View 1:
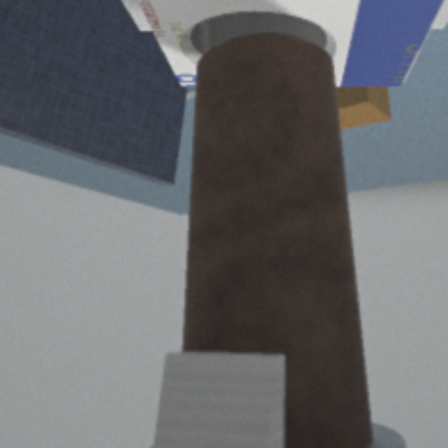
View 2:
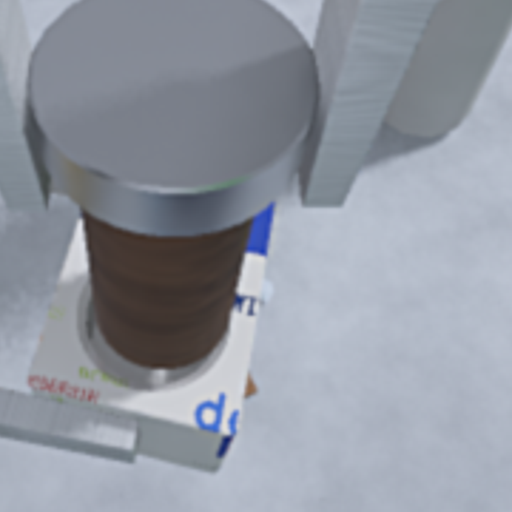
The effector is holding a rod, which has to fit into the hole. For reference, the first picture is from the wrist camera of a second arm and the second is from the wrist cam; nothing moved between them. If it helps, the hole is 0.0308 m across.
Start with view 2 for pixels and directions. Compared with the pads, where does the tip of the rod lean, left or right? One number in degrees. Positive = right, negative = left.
-2
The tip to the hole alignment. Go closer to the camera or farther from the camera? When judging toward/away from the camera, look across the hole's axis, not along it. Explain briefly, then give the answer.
View 2: tip at (162, 306), hole at (153, 314)
View 1: tip at (265, 61), hole at (258, 50)
Let g be the gap along the axis, d the offset away from view 2's camera, and s the offset to the right in view 2
s ≈ 1.9 mm
In view 2 it looks 1.6 mm out along the axis: 0.36 g + 0.93 d - 0.01 s = 1.6
In view 1 it looks 2.4 mm out along the axis: 0.9 g - 0.11 d + 0.42 s = 2.4
Solving: g = 1.9 mm, d = 1.0 mm
Answer: Closer
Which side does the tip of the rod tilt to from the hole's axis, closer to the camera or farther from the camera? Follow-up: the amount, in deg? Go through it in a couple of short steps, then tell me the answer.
If it were straight, the rod would be seen about 22° from end-on
It's seen about 25° from end-on
Its back end leans 25 - 22 = 3° farther from the camera, so its tip points closer to the camera
Answer: Closer, 3°
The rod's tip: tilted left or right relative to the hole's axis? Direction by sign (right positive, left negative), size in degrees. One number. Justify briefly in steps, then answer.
Tip at (162, 306)
50 mm back along its center line: (168, 180)
If it were straight, that would be at (168, 192)
The difference has a component of 0.9 px left
At about 6.01 px/mm, that's 0.9 / 6.01 = 0.1 mm
Its back end leans asin(0.1 / 50) = 0° that way
Answer: 0
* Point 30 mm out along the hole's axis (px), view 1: (254, 190)
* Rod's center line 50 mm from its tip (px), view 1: (272, 323)
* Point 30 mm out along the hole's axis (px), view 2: (155, 255)
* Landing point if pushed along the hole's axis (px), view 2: (162, 310)
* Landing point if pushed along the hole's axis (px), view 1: (265, 53)
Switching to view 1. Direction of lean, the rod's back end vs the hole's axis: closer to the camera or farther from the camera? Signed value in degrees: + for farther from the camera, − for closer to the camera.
-1
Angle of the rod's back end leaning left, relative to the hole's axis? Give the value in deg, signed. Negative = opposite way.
-3
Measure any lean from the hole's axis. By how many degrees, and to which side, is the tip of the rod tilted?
3° to the left
